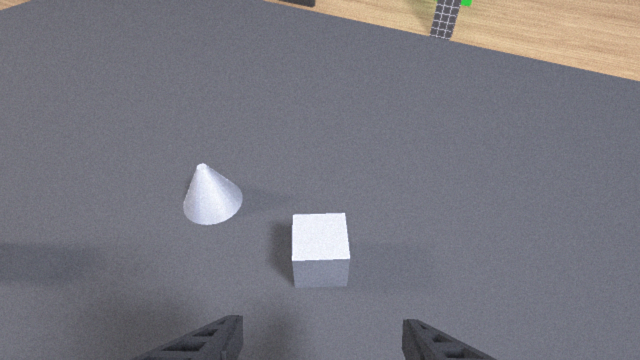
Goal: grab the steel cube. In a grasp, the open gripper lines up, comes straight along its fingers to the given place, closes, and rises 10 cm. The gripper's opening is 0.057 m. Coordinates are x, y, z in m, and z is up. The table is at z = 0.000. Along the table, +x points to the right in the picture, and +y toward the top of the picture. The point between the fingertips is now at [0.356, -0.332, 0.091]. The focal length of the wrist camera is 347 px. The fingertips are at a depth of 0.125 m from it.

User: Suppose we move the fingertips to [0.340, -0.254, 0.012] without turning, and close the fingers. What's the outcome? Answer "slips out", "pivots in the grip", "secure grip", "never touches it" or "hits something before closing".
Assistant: hits something before closing

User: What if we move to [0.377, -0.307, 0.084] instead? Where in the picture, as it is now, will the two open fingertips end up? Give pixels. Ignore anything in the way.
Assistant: [304, 277] and [439, 280]
